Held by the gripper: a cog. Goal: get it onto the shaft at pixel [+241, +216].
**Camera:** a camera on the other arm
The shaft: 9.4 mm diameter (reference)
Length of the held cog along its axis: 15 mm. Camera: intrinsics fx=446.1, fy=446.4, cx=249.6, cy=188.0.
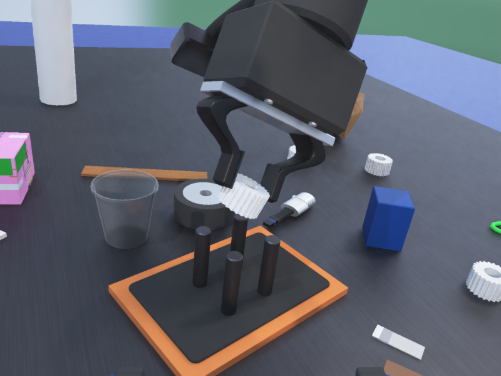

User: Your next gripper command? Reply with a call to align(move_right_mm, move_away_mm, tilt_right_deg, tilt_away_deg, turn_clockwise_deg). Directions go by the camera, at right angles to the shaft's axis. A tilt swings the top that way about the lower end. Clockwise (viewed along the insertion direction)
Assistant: align(2.9, 13.6, -23, -11, 0)
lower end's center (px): x=237, y=205
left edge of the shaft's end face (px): x=234, y=215
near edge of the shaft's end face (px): x=240, y=219
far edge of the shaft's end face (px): x=241, y=212
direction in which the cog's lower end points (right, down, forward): [-0.49, 0.83, 0.27]
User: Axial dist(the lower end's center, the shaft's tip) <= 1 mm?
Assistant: no
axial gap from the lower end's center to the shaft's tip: 15.3 mm
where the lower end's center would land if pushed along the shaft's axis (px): x=235, y=227
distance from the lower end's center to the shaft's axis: 13.9 mm
